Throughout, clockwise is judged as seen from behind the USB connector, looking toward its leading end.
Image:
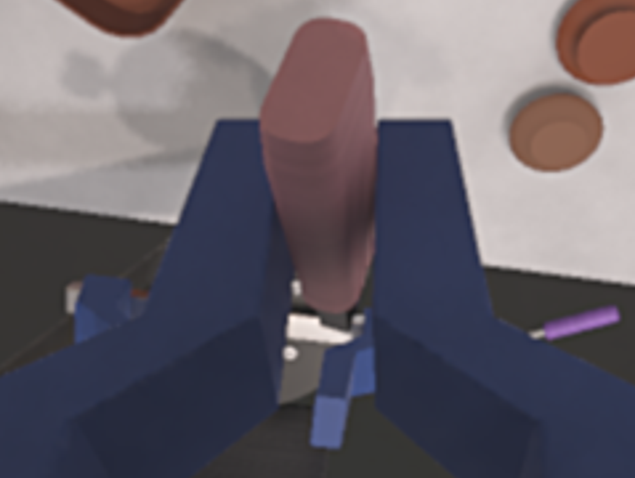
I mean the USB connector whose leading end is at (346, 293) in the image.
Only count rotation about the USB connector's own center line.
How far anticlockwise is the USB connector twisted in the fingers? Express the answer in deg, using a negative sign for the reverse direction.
-16

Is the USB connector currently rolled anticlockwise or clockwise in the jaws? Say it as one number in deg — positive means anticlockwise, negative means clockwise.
-16
